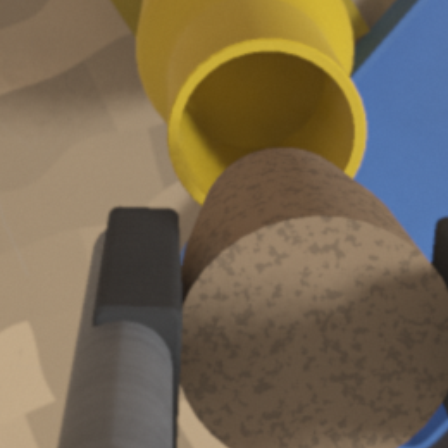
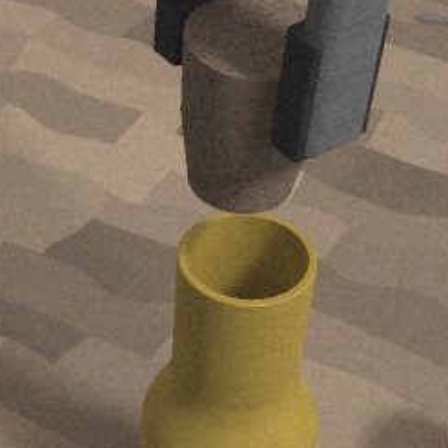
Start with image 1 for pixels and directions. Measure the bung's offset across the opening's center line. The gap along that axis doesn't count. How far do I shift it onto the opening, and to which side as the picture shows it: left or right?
1 mm to the right
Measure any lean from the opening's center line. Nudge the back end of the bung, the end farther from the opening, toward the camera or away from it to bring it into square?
Away from it
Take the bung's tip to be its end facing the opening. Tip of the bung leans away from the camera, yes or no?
Yes
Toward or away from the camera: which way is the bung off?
Away from the camera
